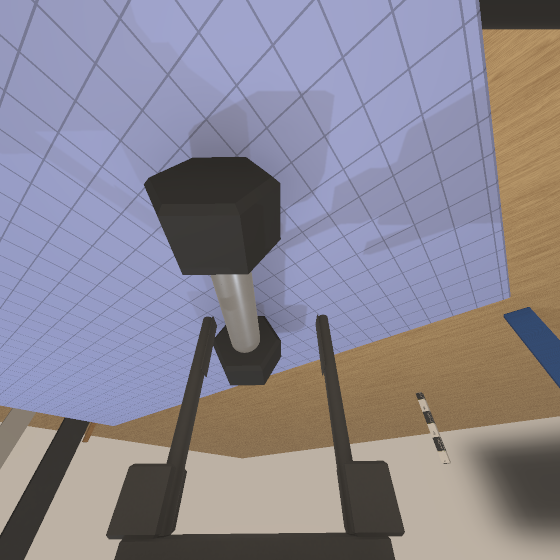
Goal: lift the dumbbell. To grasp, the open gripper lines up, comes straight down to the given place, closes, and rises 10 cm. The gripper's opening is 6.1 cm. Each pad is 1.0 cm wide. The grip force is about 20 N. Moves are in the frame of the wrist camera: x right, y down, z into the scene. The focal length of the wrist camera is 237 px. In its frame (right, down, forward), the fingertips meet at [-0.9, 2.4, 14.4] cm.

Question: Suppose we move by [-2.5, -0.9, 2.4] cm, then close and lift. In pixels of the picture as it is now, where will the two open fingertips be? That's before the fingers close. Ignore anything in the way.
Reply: [189, 302] and [275, 301]

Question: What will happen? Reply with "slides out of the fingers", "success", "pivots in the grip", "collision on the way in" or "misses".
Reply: success

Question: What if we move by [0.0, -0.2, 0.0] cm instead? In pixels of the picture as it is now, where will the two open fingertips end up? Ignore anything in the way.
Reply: [215, 317] and [316, 315]

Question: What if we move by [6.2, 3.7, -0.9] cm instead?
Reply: [320, 389] and [429, 387]

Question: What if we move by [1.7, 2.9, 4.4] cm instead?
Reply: [251, 347] and [328, 346]

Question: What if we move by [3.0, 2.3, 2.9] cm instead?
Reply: [267, 345] and [351, 344]
